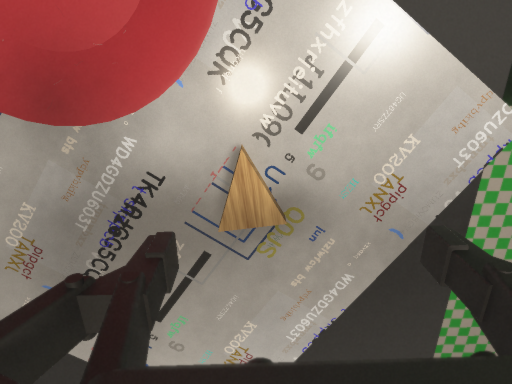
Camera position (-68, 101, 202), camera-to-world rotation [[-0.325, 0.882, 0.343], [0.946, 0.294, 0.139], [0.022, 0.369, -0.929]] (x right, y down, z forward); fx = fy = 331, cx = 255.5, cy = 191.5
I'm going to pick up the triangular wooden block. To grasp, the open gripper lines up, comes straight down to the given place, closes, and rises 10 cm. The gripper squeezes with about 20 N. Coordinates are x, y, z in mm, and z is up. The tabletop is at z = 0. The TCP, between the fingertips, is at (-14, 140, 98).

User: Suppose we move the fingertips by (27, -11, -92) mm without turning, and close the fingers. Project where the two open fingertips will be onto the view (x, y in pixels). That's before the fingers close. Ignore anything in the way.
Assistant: (179, 204) and (318, 201)

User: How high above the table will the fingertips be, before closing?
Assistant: 6 mm

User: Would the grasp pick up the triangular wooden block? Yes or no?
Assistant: Yes
